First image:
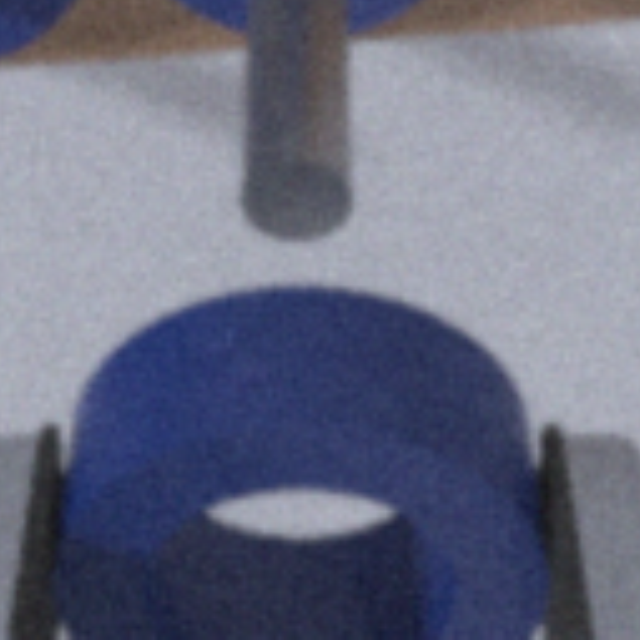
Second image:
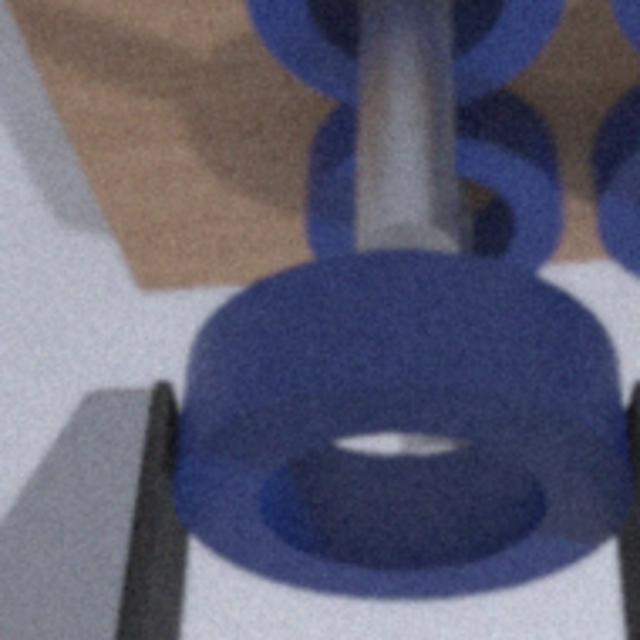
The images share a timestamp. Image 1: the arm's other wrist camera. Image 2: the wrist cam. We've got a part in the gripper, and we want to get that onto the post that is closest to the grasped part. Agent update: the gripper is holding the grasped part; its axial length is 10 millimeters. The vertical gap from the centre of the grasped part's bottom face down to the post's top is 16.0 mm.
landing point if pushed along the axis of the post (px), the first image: (301, 247)
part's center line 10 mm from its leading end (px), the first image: (300, 589)
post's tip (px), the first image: (296, 201)
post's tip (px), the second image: (406, 256)
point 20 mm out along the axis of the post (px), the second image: (408, 465)
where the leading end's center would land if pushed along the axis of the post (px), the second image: (402, 217)

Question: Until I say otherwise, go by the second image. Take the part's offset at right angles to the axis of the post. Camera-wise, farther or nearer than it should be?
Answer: Nearer

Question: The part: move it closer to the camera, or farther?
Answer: Farther
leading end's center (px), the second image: (403, 385)

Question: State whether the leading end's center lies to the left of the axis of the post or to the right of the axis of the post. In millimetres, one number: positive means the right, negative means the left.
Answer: -0.3
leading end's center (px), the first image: (300, 442)
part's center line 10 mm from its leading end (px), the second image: (403, 506)
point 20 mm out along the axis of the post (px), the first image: (294, 450)

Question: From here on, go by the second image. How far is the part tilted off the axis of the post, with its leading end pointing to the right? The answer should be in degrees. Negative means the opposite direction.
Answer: 0

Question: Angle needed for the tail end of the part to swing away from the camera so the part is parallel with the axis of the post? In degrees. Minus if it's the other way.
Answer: 0

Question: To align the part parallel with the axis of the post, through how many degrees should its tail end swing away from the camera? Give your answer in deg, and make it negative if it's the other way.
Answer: 0
